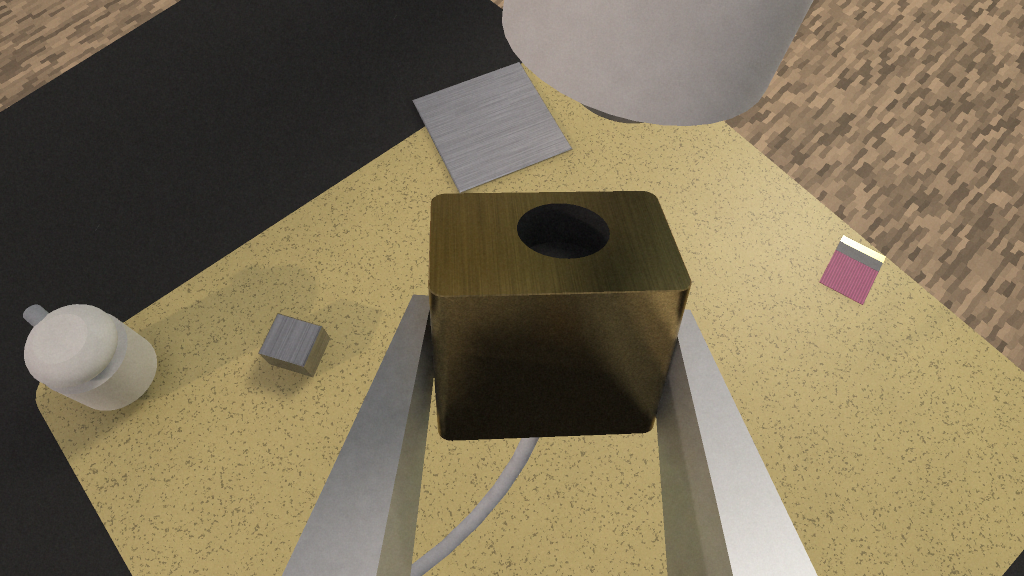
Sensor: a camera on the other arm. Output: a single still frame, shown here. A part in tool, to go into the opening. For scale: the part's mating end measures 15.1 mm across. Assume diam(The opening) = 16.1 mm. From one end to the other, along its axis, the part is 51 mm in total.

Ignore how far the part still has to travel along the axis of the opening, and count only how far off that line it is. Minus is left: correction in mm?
-6 mm
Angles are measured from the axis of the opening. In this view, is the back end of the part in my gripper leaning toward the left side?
No
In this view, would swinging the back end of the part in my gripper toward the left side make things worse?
No
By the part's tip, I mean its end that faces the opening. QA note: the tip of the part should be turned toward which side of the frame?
Right
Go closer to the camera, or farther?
Farther.
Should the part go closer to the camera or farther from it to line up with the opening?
Farther
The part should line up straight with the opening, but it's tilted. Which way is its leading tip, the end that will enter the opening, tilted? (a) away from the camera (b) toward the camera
a
